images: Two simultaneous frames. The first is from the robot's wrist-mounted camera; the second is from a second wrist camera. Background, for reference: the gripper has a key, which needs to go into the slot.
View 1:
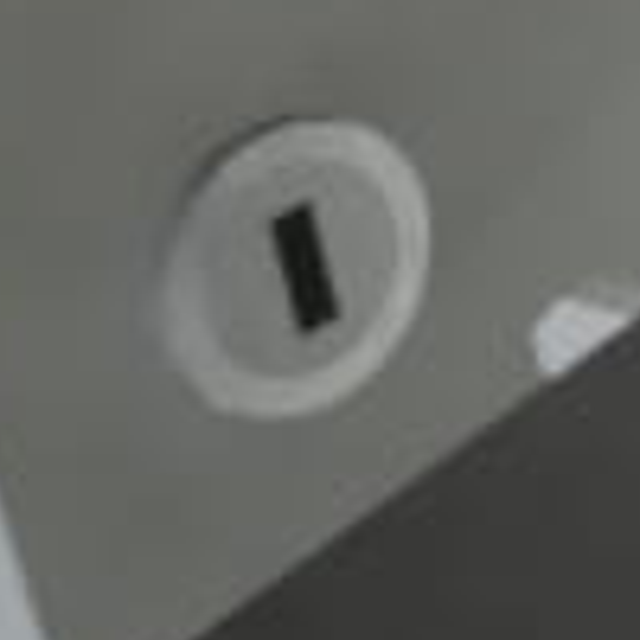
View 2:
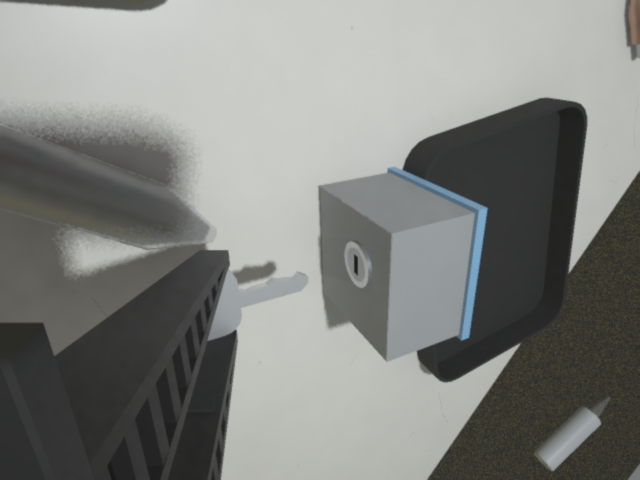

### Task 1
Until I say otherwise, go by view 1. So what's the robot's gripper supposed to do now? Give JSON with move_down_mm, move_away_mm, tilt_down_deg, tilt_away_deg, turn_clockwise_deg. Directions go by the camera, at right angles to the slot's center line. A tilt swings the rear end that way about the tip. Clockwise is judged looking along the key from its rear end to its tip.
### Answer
{"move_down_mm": 0.0, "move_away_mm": 0.0, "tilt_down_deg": 0, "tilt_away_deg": 0, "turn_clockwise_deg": 0}
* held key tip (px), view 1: [554, 337]
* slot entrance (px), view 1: [304, 268]
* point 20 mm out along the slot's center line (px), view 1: [536, 332]
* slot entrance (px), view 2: [355, 264]
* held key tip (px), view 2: [306, 278]
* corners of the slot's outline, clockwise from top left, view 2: [353, 253], [358, 256], [357, 275], [353, 272]
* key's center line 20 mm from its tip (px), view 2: [256, 291]
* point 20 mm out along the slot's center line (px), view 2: [310, 277]
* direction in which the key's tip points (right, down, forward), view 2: [0.90, -0.21, 0.39]
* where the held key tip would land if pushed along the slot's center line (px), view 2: [355, 264]
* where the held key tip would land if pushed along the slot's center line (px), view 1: [304, 268]
